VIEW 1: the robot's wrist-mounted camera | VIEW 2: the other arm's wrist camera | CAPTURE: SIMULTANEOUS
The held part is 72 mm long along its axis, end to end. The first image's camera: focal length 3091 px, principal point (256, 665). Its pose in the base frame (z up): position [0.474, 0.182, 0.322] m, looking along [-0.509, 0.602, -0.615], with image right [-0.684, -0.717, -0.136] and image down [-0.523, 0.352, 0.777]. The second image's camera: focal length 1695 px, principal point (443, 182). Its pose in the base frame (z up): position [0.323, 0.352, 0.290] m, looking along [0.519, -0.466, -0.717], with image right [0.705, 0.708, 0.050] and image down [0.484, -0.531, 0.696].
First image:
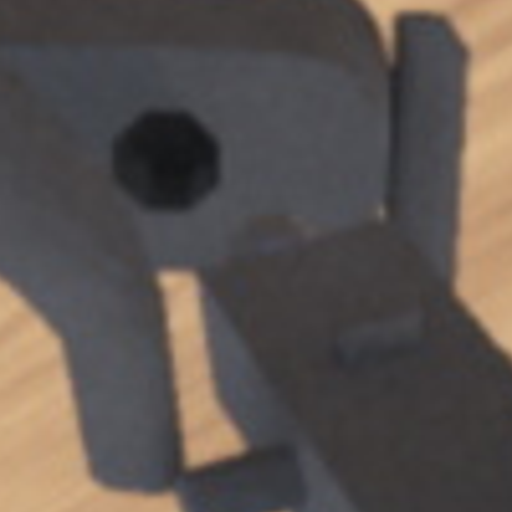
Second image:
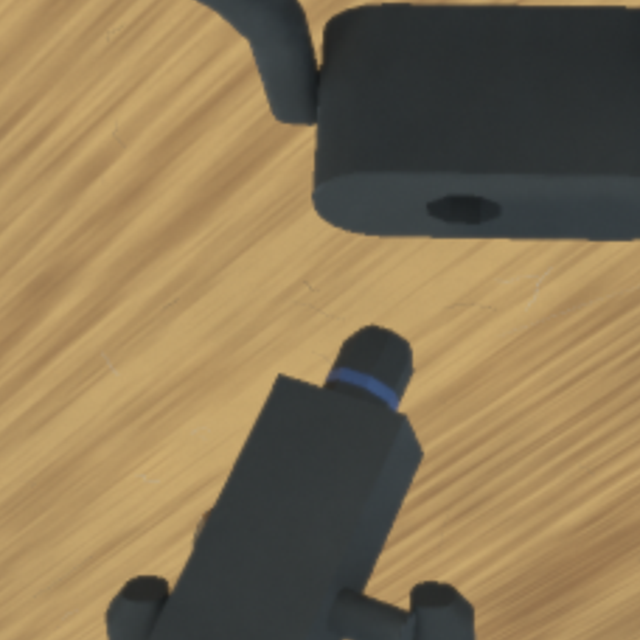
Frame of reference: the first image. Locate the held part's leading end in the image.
(261, 249)
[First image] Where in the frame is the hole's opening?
(167, 161)
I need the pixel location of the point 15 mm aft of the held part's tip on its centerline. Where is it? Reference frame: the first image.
(352, 376)
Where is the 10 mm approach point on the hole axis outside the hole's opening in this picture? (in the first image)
(155, 223)
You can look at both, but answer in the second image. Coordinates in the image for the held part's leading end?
(387, 338)
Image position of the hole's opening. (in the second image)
(464, 209)
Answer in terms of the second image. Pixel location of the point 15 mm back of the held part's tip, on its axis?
(311, 502)
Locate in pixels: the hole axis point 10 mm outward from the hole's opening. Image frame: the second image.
(461, 321)
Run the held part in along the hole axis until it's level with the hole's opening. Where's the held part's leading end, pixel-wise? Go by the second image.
(393, 206)
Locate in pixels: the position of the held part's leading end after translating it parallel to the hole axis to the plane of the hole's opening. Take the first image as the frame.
(269, 174)
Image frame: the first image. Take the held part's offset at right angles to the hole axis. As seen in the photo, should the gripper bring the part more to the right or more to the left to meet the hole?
It should bring it more to the left.
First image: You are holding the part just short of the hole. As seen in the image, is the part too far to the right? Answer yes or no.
Yes
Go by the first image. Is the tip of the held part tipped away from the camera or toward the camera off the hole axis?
toward
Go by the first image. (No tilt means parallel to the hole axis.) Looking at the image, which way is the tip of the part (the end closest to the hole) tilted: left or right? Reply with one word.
left
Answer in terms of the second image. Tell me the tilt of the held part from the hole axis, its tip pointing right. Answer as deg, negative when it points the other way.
20.9
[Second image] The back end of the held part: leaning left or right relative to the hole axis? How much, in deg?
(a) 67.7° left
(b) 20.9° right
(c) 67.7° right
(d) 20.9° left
d
